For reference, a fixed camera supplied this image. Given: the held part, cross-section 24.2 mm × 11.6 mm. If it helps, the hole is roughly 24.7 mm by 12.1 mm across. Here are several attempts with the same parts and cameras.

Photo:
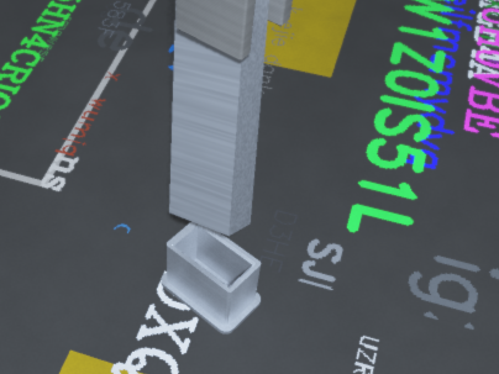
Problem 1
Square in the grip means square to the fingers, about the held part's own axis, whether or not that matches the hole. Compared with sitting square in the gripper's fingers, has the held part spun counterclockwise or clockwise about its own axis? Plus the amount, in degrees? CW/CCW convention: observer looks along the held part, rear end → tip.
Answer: 2° counterclockwise

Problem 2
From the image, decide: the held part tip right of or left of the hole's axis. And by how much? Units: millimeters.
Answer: 2.1 mm left

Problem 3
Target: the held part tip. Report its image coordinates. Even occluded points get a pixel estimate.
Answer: [209, 218]

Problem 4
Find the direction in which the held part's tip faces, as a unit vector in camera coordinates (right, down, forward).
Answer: [-0.01, 0.89, 0.45]

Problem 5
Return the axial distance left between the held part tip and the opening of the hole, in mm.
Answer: 16.2

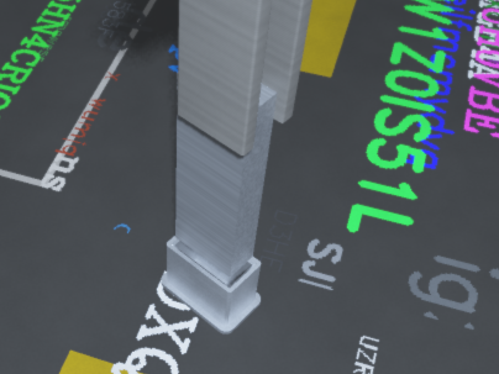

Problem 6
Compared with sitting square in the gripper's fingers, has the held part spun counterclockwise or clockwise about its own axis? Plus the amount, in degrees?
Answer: 0°

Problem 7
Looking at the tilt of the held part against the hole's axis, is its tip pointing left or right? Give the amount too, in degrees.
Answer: 0°

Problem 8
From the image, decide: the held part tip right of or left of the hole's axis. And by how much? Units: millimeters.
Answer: 0.0 mm

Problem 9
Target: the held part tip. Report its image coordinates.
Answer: [213, 246]

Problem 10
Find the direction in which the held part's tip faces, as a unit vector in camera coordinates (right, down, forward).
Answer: [0.02, 0.62, 0.79]

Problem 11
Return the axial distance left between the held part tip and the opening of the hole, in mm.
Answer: 4.0

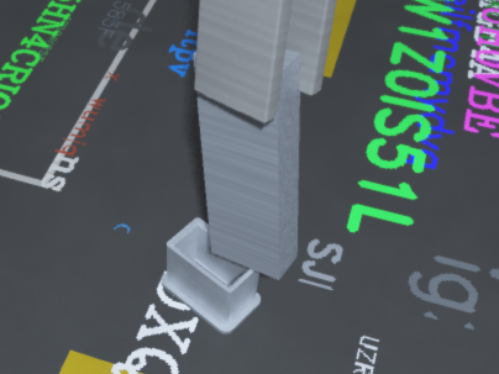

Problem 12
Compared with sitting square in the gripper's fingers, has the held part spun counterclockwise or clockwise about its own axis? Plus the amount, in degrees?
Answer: 8° counterclockwise

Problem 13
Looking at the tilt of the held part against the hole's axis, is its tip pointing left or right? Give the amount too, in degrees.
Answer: 7° right

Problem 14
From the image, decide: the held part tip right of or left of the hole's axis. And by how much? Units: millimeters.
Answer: 13.2 mm right

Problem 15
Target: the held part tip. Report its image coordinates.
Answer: [253, 254]

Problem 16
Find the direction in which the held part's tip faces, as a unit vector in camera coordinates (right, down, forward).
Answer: [0.12, 0.73, 0.68]

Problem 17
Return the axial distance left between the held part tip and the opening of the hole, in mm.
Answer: 14.8

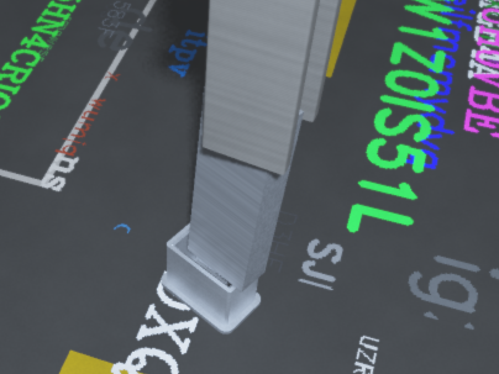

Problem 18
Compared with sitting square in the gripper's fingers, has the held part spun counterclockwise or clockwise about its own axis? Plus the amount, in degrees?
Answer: 18° clockwise

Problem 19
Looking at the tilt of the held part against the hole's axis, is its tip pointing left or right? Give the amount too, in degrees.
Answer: 2° left

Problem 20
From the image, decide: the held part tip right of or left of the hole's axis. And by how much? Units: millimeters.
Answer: 4.4 mm right

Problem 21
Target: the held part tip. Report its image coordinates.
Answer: [225, 260]

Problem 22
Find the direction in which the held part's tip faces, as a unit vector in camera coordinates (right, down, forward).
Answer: [-0.02, 0.62, 0.78]

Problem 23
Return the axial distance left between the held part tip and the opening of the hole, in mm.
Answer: 1.4

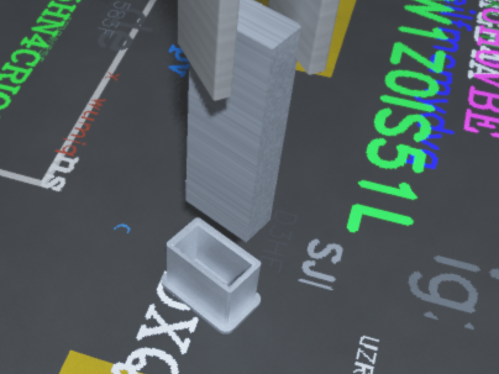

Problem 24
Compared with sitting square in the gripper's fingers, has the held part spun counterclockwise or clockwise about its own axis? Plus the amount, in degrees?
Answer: 26° counterclockwise

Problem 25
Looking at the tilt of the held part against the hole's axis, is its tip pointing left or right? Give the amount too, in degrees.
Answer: 0°

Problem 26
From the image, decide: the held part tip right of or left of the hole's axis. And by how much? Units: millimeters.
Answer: 3.4 mm right

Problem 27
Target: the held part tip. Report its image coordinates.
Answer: [227, 210]

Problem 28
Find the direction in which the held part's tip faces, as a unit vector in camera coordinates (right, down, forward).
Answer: [0.02, 0.62, 0.79]

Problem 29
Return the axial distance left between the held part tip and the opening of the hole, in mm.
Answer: 27.0

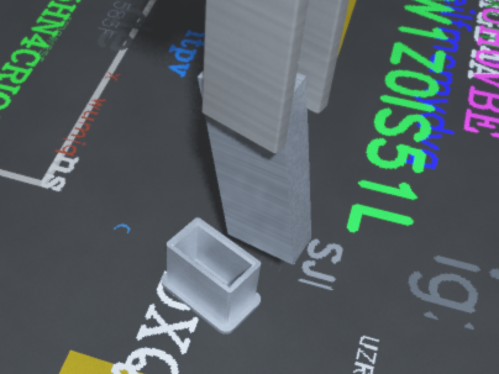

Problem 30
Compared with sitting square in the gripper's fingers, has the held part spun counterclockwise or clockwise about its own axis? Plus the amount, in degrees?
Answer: 5° counterclockwise

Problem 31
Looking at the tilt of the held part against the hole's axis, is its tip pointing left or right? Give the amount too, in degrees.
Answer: 9° right

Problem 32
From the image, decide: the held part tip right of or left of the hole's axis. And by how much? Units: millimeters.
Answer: 17.6 mm right

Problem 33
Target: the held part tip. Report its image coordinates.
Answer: [269, 235]

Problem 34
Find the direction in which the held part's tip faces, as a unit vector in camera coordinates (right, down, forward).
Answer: [0.19, 0.56, 0.81]

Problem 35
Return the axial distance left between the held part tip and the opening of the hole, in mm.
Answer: 12.7

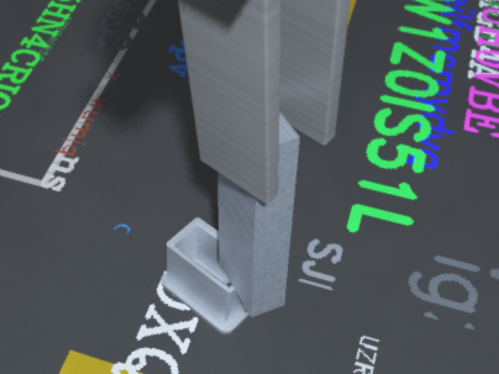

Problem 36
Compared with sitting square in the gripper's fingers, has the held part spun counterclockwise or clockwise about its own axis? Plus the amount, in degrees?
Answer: 24° clockwise

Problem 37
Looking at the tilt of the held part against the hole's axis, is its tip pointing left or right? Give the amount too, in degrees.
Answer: 4° right

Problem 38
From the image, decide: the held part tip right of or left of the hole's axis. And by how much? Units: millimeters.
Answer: 13.5 mm right

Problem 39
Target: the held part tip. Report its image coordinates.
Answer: [250, 283]

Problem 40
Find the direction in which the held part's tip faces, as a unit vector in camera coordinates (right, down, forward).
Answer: [0.08, 0.66, 0.75]

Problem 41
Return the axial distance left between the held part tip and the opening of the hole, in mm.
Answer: 1.2

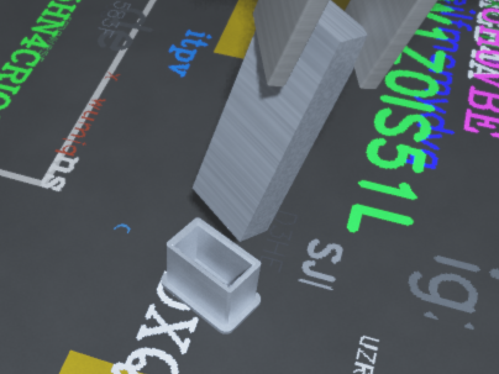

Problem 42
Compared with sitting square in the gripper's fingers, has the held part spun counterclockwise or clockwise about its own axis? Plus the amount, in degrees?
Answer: 28° counterclockwise

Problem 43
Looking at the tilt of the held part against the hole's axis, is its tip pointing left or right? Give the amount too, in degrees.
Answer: 14° left

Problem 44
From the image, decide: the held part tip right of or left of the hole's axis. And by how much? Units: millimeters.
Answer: 3.9 mm right

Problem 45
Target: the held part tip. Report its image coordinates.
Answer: [229, 208]

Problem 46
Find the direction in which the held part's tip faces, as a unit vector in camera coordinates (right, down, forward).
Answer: [-0.23, 0.66, 0.71]

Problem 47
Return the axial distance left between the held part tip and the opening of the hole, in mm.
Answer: 25.9
